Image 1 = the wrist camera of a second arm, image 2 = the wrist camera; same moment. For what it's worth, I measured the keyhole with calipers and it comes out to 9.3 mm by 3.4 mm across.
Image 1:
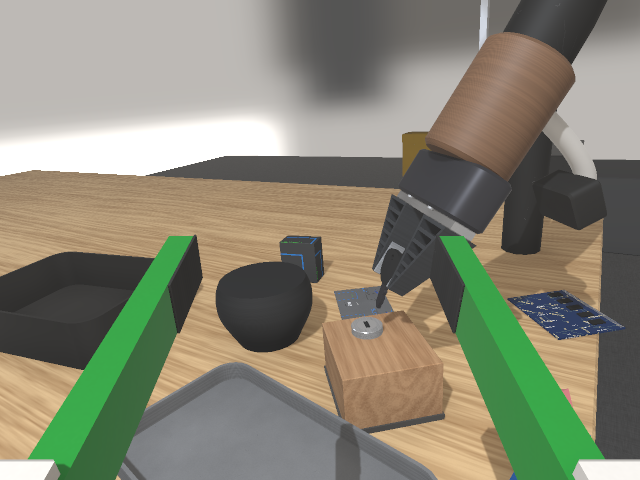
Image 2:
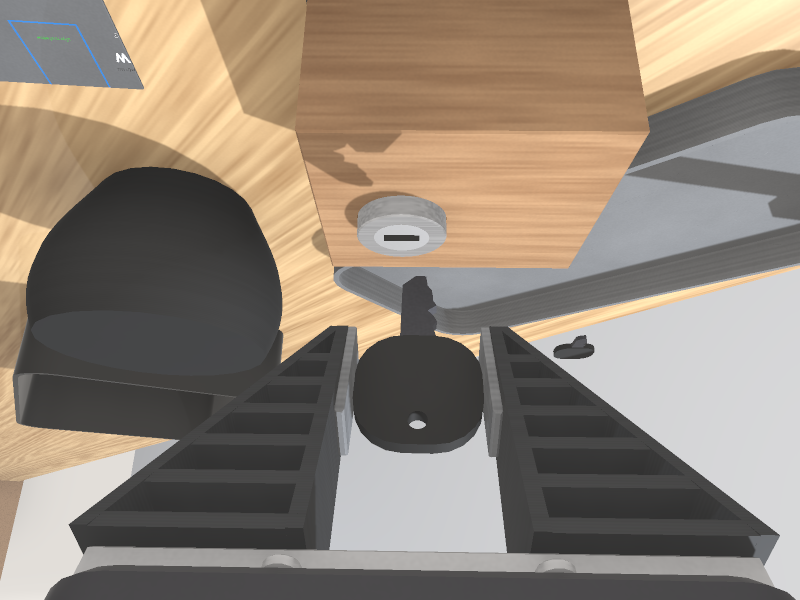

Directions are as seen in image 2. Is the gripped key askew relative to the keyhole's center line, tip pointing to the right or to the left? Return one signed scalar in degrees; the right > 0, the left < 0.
1
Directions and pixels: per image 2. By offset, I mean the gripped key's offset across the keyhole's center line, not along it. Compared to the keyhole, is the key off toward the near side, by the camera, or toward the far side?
Toward the near side, 7.8 mm.
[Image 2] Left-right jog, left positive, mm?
4.9 mm
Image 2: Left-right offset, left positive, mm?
-4.9 mm
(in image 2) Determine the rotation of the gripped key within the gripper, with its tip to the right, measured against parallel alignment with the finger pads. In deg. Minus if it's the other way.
1
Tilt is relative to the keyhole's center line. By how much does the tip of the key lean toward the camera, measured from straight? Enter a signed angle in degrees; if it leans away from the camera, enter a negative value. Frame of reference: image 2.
-20°
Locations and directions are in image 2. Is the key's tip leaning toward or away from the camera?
It's leaning away from the camera.
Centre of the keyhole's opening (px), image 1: [366, 324]
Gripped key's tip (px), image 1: [378, 307]
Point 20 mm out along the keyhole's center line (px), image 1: [365, 300]
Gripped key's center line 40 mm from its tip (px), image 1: [394, 256]
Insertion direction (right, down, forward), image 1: [0.08, 0.94, 0.34]
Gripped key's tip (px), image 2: [420, 279]
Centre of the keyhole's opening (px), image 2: [401, 237]
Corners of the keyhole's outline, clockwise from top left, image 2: [383, 234], [419, 235], [419, 241], [384, 240]
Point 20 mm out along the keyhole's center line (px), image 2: [400, 309]
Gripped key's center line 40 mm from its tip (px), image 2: [417, 426]
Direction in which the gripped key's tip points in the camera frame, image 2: [0.04, -0.74, 0.67]
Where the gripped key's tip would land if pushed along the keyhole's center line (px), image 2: [420, 223]
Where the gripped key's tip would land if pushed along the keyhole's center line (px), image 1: [378, 326]
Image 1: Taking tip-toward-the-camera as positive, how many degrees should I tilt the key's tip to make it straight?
-7 degrees
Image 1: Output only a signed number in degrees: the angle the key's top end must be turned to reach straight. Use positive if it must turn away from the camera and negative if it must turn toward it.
-7
